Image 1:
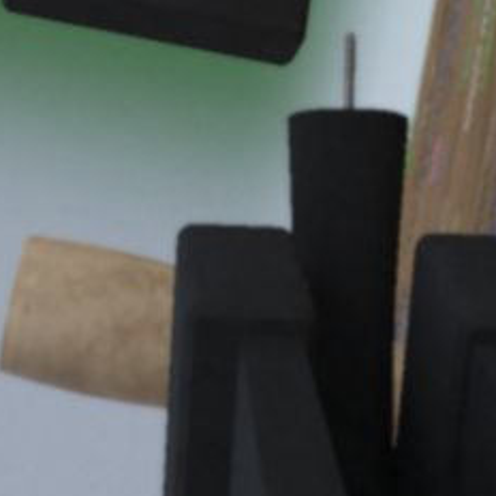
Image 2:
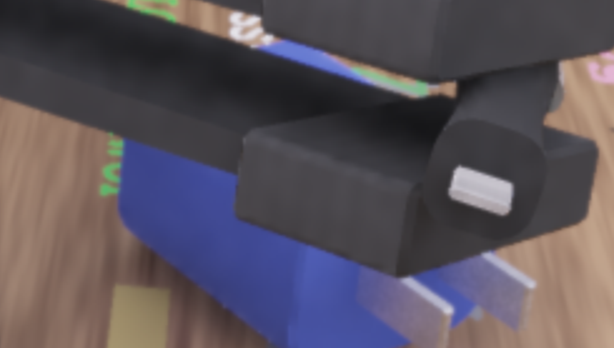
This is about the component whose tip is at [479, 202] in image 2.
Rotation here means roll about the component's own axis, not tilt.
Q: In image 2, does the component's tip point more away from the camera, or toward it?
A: toward
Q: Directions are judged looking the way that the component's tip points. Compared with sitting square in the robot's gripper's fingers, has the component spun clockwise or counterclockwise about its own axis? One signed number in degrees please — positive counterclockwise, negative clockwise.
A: 9
